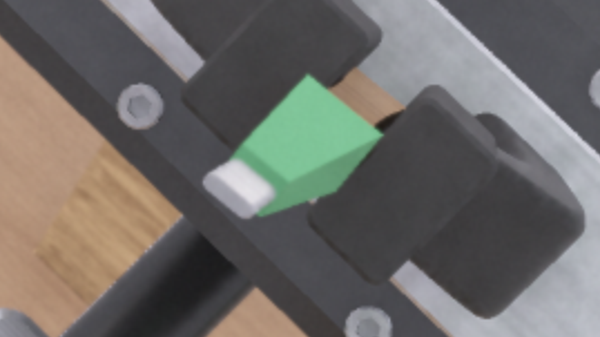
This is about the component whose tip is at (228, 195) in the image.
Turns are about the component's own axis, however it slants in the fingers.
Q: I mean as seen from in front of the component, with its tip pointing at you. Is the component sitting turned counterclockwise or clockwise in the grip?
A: counterclockwise
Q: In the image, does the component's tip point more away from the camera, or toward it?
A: toward
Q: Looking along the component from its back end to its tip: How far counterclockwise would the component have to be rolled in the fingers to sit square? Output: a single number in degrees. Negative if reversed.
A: +5
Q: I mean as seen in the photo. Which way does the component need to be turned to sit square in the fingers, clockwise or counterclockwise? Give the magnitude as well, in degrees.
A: clockwise, 5°
